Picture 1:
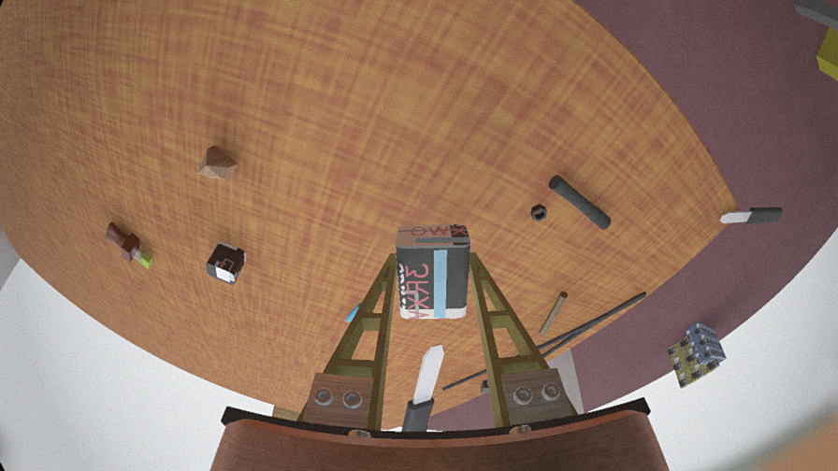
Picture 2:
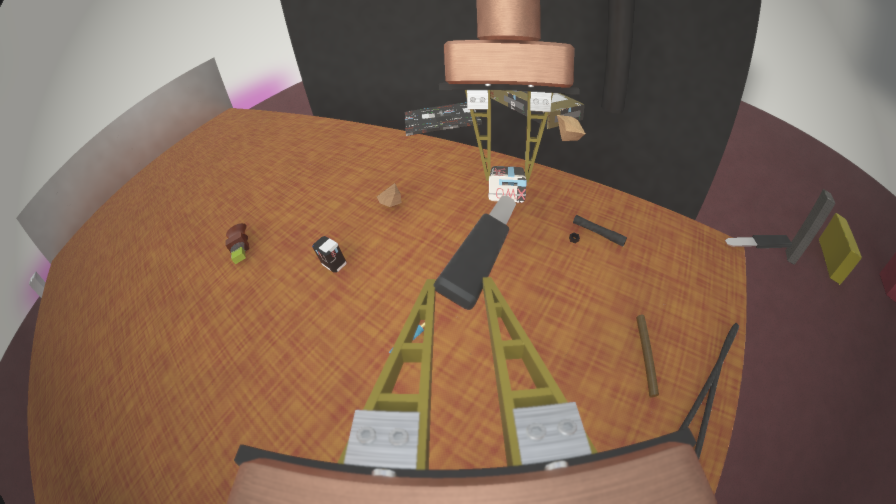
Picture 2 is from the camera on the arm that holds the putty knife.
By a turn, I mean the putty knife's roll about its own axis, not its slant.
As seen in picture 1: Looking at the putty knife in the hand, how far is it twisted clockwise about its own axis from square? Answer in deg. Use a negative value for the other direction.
-27
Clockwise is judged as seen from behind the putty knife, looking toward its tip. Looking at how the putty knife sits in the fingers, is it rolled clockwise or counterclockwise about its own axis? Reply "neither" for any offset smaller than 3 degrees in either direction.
Clockwise
